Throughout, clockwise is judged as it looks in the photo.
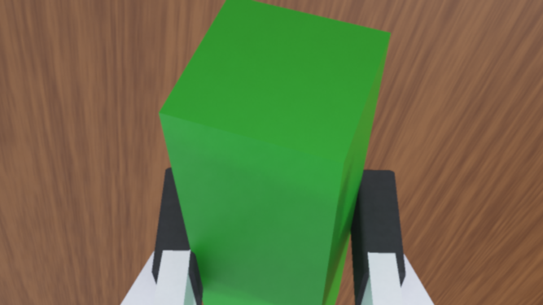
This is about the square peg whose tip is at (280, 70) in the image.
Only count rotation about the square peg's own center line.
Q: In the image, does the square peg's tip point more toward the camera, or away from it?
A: toward
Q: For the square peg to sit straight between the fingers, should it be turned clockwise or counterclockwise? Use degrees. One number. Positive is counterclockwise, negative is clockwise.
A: +18.4
